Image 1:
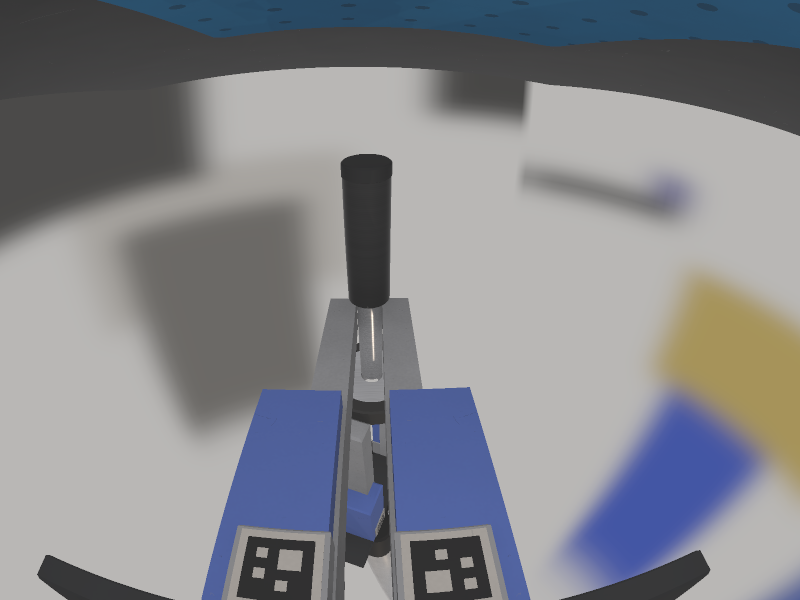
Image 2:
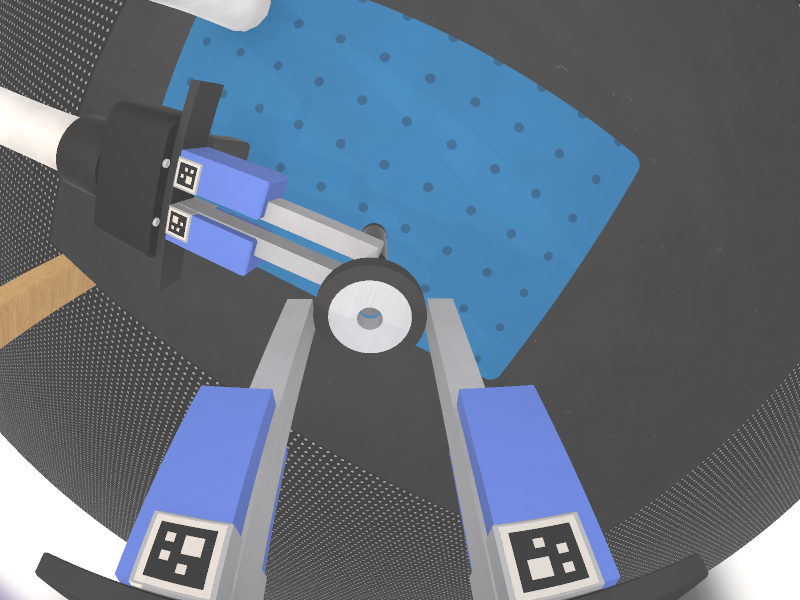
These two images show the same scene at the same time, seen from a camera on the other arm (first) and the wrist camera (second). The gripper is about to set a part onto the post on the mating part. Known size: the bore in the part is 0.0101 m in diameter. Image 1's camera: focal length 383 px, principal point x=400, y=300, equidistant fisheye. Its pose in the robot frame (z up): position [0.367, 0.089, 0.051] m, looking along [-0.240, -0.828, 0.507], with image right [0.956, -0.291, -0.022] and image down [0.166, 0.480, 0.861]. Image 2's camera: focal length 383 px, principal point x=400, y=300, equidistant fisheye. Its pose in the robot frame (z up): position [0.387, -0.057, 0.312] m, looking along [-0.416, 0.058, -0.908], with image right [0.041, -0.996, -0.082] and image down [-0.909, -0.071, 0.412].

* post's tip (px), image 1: x=371, y=371
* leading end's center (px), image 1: x=371, y=373
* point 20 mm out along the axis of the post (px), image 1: x=372, y=397
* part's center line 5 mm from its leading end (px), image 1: x=372, y=380
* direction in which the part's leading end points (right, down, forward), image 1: [0.03, -0.78, -0.62]
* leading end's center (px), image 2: x=370, y=307
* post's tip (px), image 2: x=370, y=305
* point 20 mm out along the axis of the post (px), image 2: x=369, y=330
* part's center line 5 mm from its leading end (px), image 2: x=370, y=313
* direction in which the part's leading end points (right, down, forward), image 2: [-0.05, -0.46, 0.89]
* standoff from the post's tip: 1.9 mm
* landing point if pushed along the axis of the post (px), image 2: x=370, y=305
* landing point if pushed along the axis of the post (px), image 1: x=371, y=371
